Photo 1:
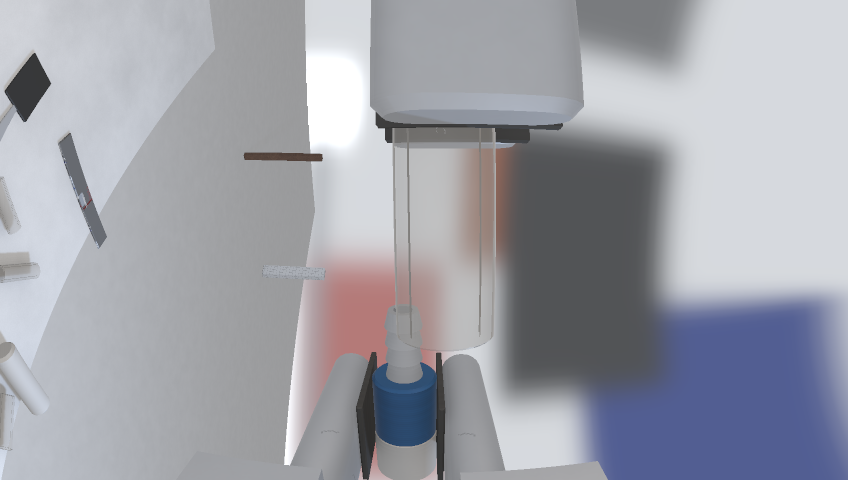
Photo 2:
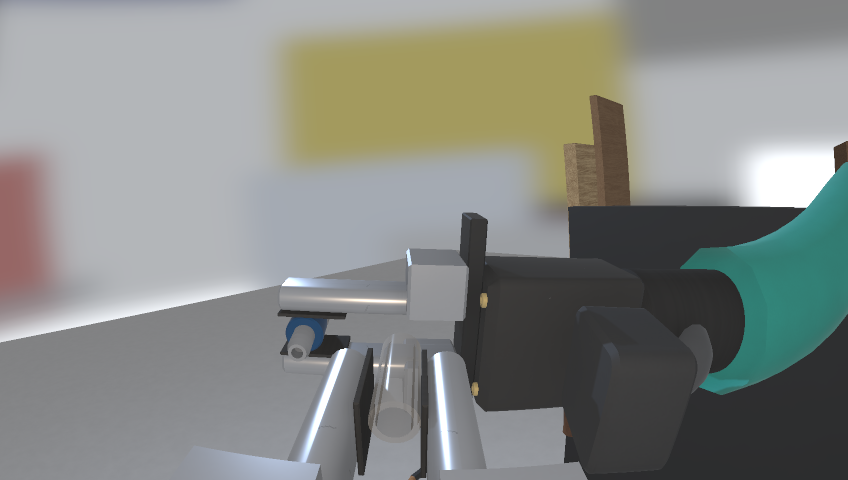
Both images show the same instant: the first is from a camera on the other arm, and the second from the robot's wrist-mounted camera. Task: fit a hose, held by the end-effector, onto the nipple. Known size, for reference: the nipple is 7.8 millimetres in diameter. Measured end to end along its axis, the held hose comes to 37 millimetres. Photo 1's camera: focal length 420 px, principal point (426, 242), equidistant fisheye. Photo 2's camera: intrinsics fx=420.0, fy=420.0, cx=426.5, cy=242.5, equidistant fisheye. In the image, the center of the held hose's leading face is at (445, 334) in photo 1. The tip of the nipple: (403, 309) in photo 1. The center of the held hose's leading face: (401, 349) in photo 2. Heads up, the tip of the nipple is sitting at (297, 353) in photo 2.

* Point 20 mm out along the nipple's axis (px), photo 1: (401, 209)
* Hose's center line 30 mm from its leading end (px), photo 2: (396, 405)
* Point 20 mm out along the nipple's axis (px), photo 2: (285, 383)
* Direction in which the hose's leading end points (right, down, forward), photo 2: [-0.01, -0.19, 0.98]
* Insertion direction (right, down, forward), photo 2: [-0.12, -0.18, 0.98]
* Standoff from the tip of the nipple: 10 mm
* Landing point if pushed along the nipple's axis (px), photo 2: (399, 336)
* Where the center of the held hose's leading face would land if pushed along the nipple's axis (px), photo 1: (443, 406)

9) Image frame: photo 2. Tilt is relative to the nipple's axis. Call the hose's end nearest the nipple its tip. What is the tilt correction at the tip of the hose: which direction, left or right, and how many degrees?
Left, 6°

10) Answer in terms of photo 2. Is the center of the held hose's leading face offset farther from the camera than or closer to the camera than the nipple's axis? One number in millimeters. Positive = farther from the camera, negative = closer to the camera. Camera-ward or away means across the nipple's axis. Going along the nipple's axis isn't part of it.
-12

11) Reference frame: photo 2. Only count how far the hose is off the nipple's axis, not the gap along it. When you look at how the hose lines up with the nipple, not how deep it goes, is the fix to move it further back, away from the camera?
Yes

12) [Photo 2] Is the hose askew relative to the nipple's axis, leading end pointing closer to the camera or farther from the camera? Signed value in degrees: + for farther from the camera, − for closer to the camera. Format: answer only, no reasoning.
-2

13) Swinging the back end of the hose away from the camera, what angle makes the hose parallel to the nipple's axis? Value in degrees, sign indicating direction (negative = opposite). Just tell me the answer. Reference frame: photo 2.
-2

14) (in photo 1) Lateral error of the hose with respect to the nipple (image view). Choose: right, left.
Right

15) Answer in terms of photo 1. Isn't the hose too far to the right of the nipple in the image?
Yes
